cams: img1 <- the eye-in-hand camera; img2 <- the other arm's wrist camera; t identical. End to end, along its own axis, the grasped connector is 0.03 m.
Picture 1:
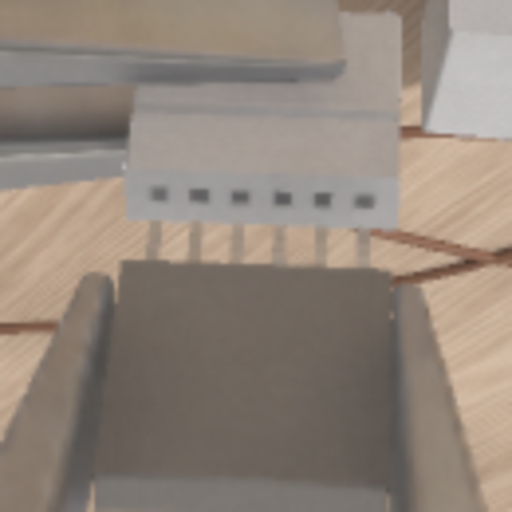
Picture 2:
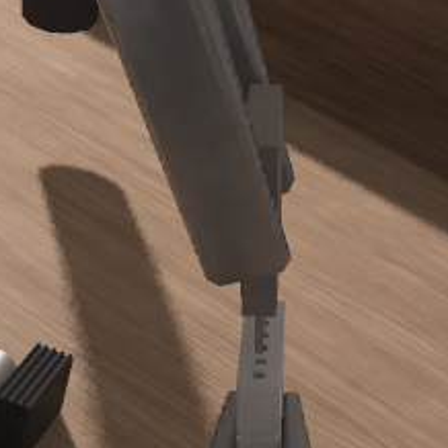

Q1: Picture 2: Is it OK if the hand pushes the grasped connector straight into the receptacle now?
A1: Yes. It's lined up and straight, so guide it straight in.
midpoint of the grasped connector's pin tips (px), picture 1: x=259, y=228
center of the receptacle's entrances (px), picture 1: x=261, y=199
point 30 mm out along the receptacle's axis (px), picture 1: x=243, y=463
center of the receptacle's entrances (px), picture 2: x=262, y=340
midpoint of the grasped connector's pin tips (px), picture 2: x=262, y=318
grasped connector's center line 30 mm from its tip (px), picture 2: x=262, y=112
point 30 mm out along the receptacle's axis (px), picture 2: x=262, y=139
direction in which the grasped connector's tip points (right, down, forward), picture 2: [0.00, 0.86, 0.51]
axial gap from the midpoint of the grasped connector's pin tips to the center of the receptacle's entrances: 3.6 mm
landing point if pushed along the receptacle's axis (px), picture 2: x=262, y=340
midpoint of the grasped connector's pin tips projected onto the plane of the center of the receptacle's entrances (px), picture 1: x=261, y=199
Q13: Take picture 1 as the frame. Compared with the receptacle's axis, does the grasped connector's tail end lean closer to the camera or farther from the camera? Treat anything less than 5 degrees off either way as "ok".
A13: ok
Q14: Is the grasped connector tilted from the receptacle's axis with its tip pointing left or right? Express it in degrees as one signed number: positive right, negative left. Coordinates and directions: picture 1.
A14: 0
